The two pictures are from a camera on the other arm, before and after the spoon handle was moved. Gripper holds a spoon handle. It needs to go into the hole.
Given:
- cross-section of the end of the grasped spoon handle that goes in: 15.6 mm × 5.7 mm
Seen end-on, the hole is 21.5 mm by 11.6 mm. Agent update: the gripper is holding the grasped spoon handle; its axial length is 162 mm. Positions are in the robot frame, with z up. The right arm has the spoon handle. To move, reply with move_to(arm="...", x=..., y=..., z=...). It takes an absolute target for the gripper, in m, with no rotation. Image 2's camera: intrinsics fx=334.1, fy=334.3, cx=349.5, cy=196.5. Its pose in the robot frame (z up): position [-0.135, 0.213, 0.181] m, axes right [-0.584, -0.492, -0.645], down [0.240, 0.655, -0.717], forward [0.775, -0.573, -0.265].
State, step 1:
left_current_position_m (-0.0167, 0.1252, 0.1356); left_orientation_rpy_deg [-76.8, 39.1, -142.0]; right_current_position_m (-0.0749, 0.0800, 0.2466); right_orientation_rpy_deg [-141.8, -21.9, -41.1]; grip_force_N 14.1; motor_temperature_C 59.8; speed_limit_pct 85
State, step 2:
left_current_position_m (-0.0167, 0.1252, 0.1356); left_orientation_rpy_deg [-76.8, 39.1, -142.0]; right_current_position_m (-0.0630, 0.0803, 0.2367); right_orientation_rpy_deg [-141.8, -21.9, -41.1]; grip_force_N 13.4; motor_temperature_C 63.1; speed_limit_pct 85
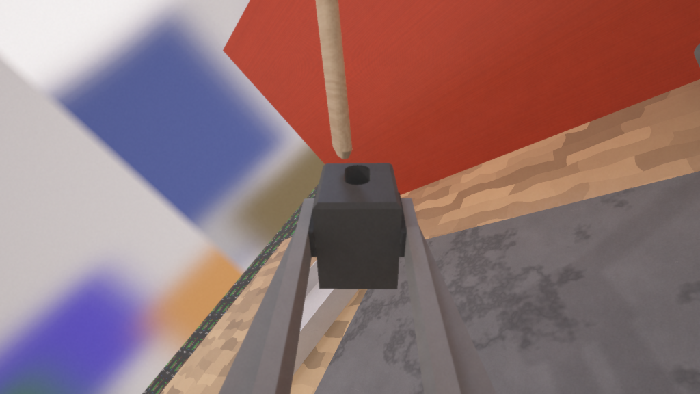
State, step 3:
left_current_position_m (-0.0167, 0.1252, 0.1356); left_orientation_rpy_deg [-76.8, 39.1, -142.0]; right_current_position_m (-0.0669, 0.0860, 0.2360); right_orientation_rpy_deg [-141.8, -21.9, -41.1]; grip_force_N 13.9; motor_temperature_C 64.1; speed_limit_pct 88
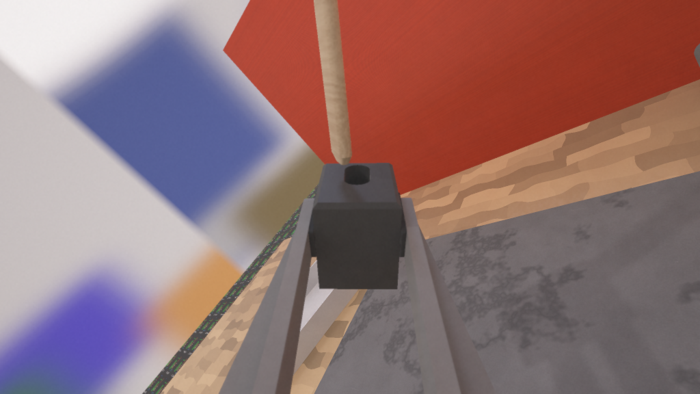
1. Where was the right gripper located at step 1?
(-0.0749, 0.0800, 0.2466)
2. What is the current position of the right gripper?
(-0.0669, 0.0860, 0.2360)
